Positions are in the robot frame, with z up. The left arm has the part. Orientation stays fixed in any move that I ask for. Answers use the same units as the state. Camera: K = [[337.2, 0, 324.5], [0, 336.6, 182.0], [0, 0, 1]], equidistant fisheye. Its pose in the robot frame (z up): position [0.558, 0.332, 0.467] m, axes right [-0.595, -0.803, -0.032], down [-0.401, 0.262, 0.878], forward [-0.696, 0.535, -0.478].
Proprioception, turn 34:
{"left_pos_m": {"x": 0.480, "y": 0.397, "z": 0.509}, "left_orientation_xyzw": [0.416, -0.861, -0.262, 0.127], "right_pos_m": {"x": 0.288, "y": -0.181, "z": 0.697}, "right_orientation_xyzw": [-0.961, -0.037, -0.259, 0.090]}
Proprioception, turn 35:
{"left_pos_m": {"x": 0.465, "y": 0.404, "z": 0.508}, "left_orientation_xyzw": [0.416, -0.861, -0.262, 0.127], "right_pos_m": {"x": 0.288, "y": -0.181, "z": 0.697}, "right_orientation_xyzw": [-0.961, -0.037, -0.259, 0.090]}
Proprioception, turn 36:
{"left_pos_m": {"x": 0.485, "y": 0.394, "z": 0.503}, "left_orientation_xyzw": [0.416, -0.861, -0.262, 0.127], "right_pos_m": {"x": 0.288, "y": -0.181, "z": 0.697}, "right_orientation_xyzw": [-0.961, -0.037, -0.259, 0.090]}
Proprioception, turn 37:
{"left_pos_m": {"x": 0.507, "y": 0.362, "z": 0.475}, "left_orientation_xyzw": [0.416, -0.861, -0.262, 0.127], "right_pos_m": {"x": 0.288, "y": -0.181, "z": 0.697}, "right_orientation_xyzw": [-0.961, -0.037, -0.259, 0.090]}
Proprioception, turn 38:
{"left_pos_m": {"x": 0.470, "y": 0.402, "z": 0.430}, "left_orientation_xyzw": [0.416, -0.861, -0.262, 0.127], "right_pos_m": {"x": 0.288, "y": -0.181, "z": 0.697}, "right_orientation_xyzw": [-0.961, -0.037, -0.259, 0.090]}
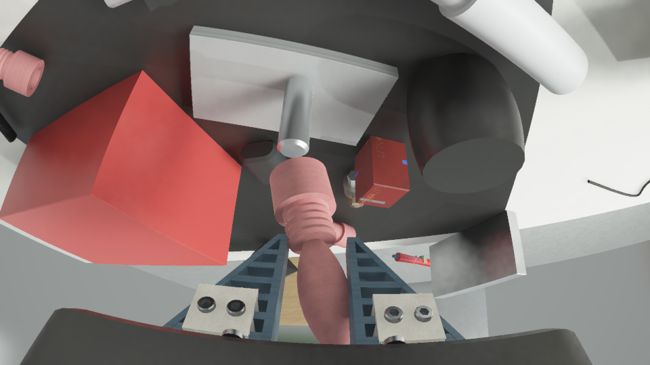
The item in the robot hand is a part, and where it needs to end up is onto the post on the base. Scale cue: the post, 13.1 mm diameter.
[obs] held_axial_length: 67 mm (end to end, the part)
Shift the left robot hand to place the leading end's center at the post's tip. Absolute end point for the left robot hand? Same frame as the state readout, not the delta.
{"x": 0.473, "y": 0.403, "z": 0.419}

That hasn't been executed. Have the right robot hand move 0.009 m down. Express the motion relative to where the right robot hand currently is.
{"x": 0.000, "y": 0.000, "z": -0.009}

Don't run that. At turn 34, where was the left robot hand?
{"x": 0.480, "y": 0.397, "z": 0.509}
